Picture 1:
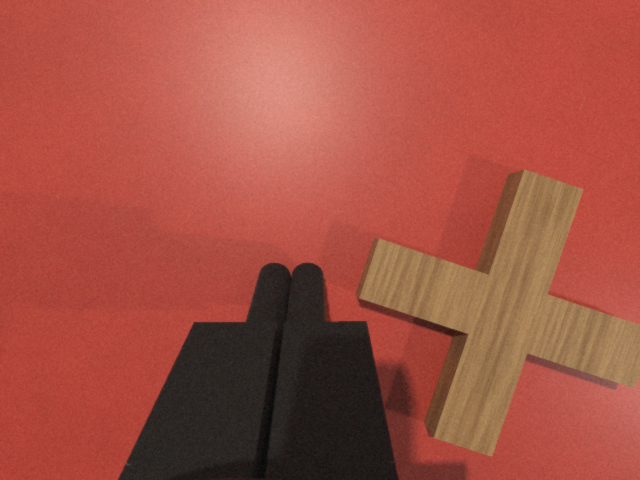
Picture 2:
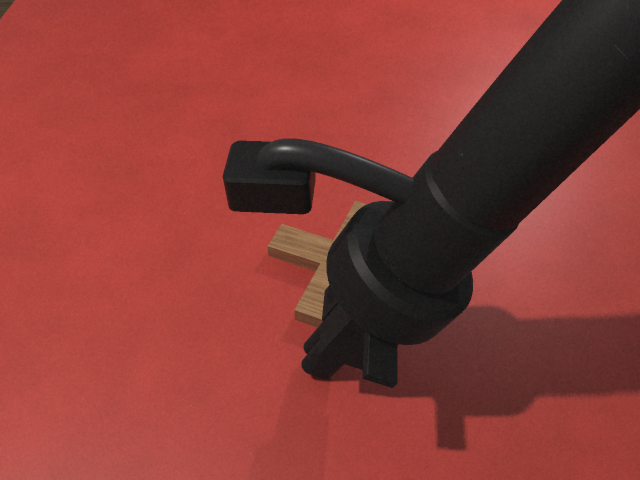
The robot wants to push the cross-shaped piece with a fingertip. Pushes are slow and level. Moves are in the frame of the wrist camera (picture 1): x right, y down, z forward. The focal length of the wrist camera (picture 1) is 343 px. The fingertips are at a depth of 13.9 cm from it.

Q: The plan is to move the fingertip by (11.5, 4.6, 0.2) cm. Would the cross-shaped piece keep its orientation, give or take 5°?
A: No.

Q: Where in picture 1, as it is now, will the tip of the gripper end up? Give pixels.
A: (570, 395)

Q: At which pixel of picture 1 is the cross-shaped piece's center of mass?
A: (500, 310)
